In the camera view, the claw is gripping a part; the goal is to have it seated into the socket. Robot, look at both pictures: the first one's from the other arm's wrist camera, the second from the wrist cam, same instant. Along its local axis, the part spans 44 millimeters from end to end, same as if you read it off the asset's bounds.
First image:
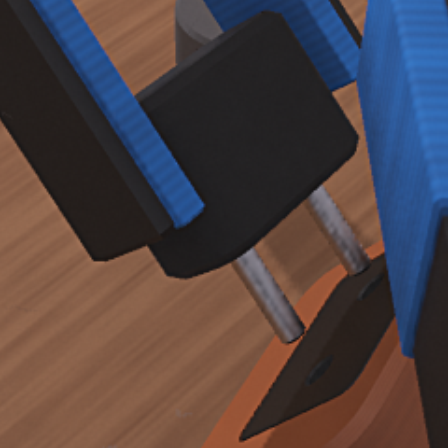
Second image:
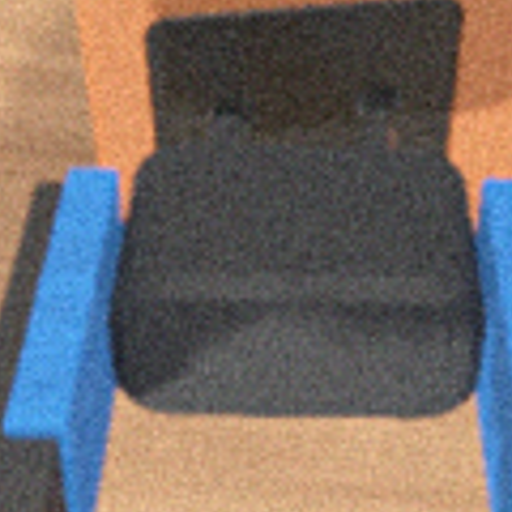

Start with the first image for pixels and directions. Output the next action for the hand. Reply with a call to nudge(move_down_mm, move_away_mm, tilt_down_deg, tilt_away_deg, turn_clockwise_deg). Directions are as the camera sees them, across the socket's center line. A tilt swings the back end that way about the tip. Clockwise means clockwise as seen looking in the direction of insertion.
nudge(1.0, -0.7, 13, 1, -1)
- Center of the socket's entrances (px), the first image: (345, 327)
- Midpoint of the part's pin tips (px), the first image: (329, 303)
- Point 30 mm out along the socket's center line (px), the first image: (209, 194)
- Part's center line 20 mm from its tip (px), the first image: (261, 196)
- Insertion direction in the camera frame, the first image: [0.71, 0.70, 0.07]
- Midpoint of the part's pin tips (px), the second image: (302, 129)
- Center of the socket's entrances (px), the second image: (306, 106)
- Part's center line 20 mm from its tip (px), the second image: (300, 223)
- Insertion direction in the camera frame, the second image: [-0.19, -0.74, 0.64]
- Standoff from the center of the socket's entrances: 4.3 mm
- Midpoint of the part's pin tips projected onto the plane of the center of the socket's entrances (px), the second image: (297, 107)
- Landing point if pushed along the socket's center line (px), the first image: (349, 322)
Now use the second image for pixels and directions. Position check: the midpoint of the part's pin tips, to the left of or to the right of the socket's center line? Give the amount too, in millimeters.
1.2 mm left
